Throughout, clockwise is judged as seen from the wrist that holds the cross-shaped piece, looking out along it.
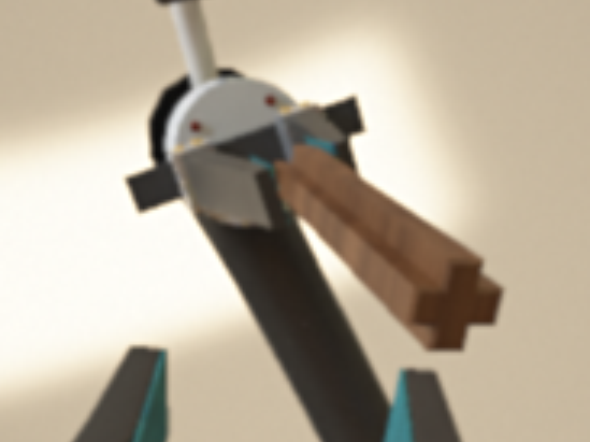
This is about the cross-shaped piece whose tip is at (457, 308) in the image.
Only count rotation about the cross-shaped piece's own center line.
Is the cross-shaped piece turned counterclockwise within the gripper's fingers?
Yes
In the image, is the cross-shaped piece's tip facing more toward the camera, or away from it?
Toward
